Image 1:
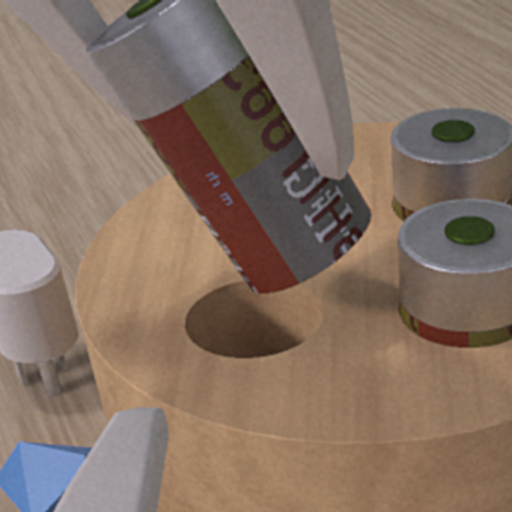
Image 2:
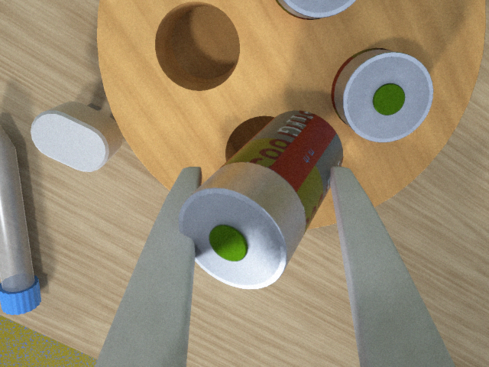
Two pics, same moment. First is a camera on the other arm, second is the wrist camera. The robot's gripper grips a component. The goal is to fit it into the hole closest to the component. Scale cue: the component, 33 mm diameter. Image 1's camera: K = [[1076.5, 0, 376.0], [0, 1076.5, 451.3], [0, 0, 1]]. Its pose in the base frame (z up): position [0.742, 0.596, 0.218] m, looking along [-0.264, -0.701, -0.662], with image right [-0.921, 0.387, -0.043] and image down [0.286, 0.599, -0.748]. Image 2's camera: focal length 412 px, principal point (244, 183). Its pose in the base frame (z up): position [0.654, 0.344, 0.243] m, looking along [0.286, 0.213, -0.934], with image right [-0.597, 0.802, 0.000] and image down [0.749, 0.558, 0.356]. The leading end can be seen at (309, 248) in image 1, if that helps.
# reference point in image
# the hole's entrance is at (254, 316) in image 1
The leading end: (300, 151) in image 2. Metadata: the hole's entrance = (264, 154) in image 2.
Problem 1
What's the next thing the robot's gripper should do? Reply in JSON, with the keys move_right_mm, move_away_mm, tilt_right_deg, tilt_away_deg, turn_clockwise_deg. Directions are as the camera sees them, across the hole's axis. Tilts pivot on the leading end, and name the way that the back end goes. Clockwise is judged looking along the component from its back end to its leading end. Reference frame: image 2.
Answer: {"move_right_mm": -14.7, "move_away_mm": 2.7, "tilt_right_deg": 27, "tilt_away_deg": -2, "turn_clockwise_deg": 0}
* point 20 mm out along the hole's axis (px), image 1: (244, 244)
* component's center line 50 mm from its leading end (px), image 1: (184, 53)
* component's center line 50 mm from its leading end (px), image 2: (246, 220)
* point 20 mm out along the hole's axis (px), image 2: (266, 169)
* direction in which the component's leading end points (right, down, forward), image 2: [0.42, -0.46, 0.78]
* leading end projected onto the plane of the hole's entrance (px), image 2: (295, 138)
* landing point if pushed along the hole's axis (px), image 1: (316, 316)

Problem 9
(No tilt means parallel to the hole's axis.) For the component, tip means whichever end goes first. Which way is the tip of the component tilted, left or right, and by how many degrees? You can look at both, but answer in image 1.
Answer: Right, 25.5 degrees
